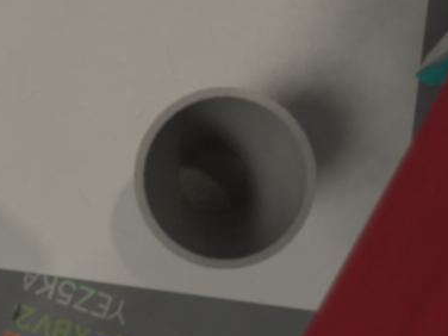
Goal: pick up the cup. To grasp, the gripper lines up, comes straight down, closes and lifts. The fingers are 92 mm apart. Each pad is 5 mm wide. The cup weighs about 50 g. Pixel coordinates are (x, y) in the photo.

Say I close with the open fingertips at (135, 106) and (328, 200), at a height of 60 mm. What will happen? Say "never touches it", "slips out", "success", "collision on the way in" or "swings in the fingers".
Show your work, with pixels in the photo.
Way in: clear.
The fingers overlap it by 22 mm from their tips.
Width at the pads: 63 mm
Once gripped, the pads press on it about 5° from head-on.
Weight: about 50 g
Center of mass: (217, 177), 12 mm horizontally from the middle of where it's gripped
The pads can hold that.
Answer: success
